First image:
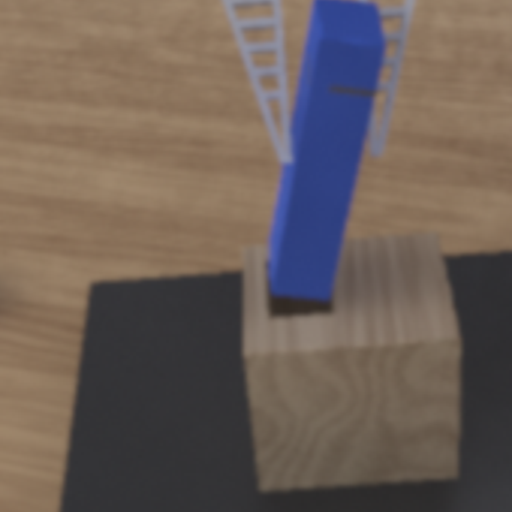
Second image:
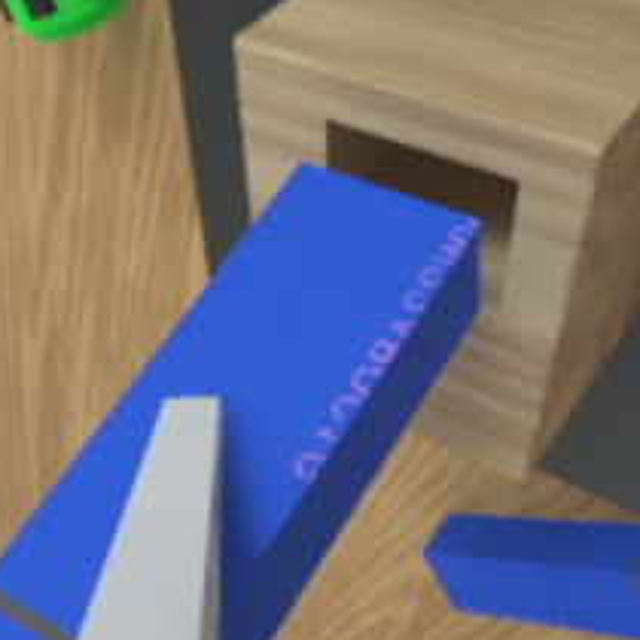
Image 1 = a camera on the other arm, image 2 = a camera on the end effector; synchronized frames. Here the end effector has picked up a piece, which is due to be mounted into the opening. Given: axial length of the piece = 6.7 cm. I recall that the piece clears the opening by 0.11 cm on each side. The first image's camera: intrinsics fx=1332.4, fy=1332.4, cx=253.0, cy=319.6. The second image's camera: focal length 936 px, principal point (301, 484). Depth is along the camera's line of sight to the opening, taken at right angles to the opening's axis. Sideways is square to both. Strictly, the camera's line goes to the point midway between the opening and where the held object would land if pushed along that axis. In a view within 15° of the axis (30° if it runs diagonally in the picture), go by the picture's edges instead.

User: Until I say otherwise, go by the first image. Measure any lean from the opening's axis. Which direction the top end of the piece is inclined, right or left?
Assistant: It is inclined to the right.
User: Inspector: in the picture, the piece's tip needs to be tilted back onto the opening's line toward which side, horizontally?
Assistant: Right
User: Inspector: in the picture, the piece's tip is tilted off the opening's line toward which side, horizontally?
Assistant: Left
